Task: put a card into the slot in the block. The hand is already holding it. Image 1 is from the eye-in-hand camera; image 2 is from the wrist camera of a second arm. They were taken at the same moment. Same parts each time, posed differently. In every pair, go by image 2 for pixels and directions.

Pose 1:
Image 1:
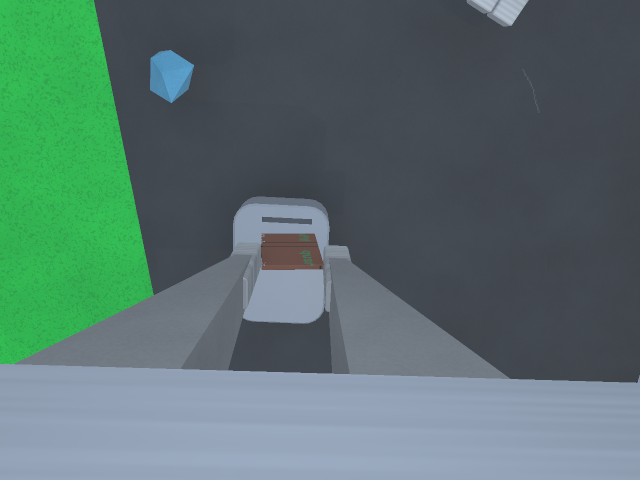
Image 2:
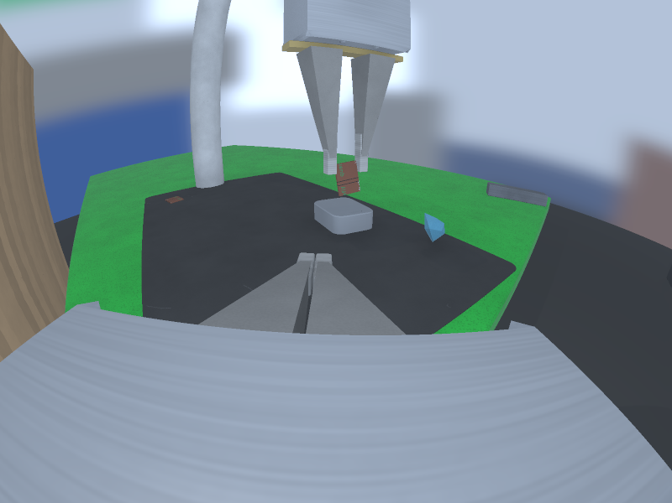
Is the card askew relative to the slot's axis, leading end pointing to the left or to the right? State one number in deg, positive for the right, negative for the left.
9
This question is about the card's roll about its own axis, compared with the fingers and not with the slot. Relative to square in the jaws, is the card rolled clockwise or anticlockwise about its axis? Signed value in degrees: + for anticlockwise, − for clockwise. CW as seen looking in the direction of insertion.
0
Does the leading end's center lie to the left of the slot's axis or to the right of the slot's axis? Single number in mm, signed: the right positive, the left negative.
-2.3
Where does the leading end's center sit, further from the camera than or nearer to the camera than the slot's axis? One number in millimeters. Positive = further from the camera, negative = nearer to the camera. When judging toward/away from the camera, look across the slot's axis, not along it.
0.7
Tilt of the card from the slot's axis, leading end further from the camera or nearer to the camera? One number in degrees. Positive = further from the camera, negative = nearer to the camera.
-2
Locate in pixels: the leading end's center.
[349, 193]
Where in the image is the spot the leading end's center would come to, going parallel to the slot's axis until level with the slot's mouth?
[349, 212]
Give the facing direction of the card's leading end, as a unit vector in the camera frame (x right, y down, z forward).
[0.15, 0.91, 0.39]

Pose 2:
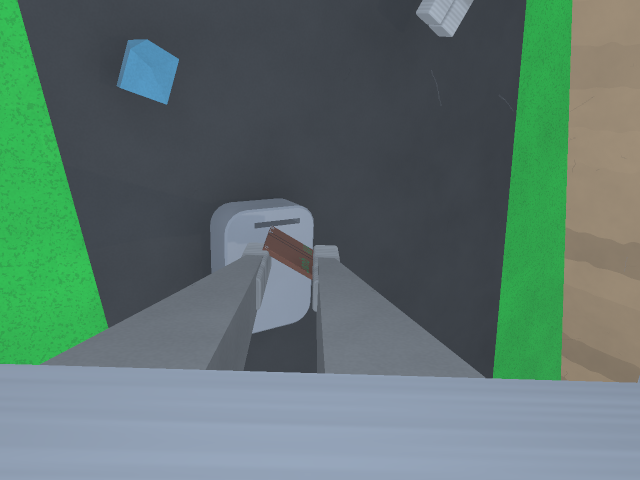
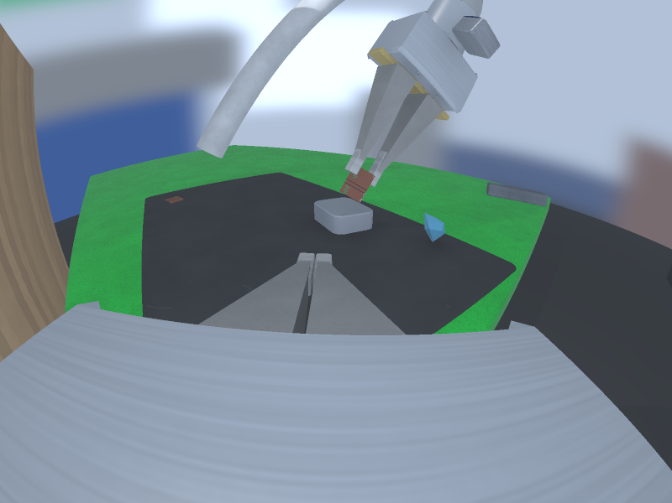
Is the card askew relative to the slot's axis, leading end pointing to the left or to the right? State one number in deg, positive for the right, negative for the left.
-28
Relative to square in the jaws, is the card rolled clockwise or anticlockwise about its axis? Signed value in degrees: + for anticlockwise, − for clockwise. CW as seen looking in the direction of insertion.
-30
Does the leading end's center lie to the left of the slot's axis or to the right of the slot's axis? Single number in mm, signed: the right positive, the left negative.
-2.2
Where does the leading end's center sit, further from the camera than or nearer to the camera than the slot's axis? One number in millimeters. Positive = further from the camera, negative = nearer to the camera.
3.9
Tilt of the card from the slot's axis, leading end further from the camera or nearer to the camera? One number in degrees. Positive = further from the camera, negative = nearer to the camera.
-17
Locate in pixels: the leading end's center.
[349, 197]
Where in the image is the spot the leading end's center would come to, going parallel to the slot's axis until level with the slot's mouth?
[349, 211]
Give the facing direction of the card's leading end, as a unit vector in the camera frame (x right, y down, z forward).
[-0.49, 0.86, 0.16]

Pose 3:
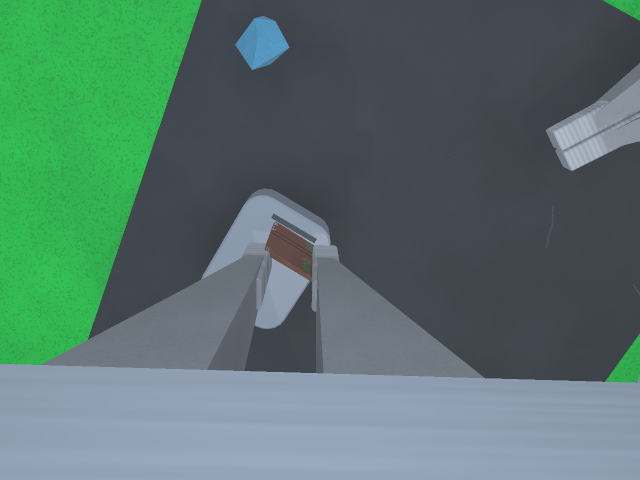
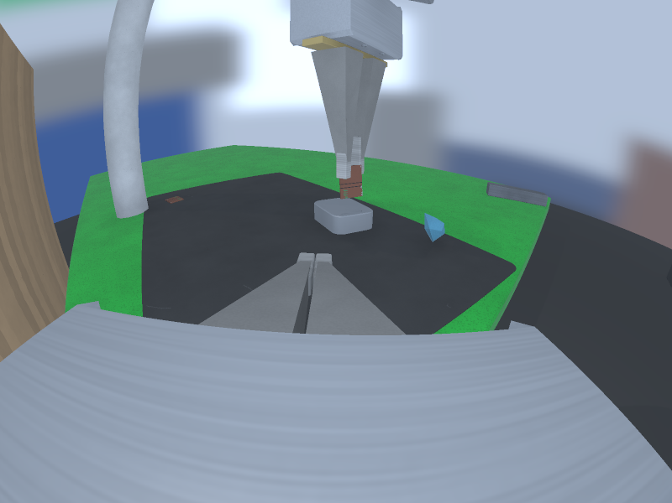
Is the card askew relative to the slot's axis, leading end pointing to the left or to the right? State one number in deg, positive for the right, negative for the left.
3
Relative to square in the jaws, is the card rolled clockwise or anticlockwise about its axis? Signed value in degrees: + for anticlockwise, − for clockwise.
-31
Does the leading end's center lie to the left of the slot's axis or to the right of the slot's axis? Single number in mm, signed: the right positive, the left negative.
-0.4
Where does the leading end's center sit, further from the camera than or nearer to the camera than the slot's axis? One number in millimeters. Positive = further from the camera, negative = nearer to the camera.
-2.0
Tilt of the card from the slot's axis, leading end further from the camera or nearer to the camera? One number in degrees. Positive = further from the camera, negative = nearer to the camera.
-4
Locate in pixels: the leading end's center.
[351, 197]
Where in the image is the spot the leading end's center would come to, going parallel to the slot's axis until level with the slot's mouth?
[351, 213]
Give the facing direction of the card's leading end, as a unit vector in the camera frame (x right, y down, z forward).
[0.05, 0.93, 0.37]
